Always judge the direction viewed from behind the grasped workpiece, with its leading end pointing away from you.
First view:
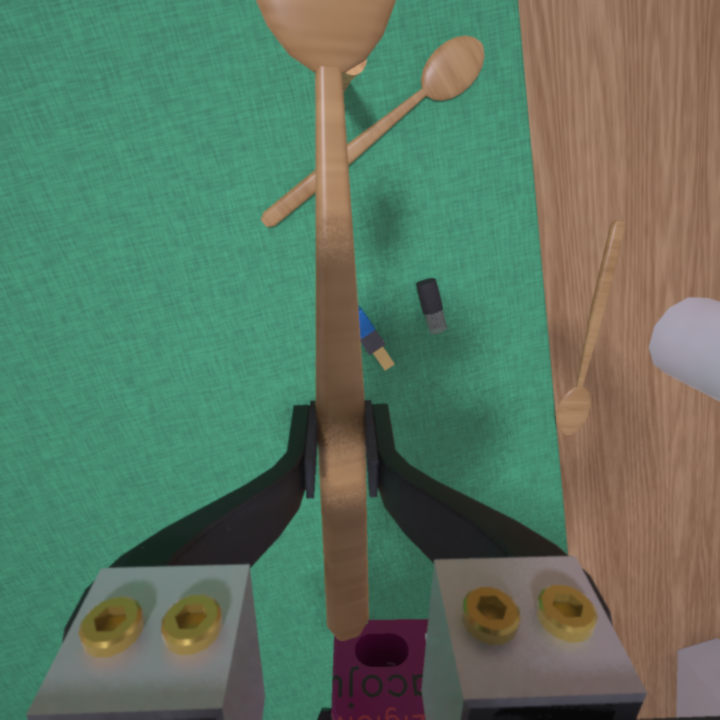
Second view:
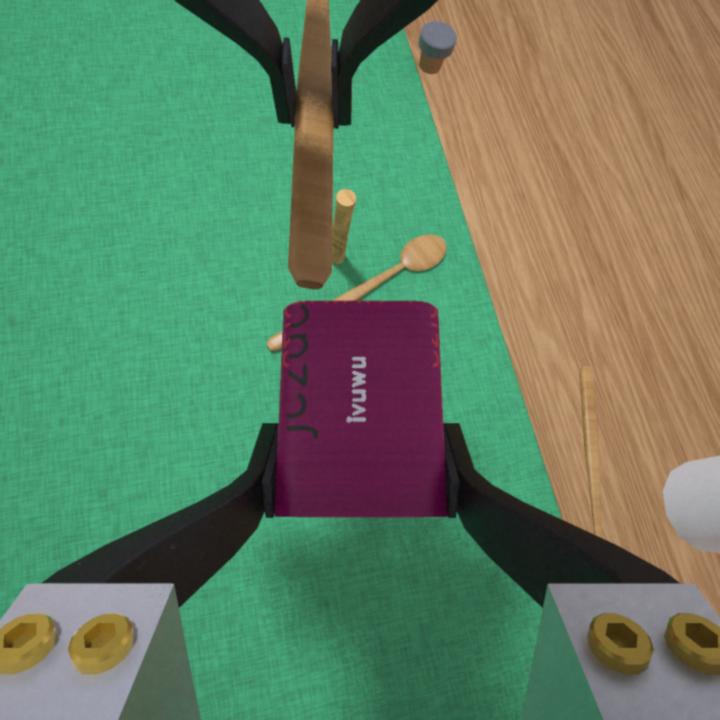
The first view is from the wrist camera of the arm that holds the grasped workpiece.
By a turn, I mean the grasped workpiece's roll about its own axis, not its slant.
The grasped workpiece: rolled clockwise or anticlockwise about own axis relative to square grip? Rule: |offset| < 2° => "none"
Anticlockwise
